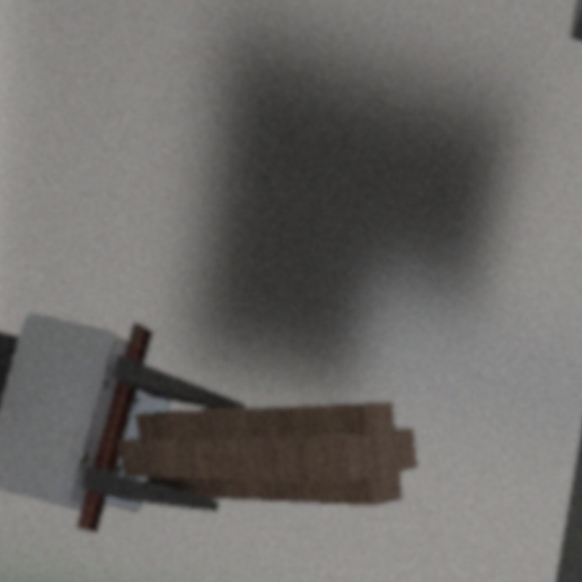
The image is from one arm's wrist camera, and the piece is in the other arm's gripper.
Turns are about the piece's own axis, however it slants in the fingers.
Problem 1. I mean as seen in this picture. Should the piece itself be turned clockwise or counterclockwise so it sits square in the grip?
Clockwise
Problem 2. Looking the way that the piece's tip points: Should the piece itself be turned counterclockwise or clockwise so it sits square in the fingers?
Counterclockwise
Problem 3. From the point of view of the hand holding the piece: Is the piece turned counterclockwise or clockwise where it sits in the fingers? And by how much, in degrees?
Clockwise, 24°
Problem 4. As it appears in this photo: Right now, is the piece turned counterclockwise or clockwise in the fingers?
Counterclockwise
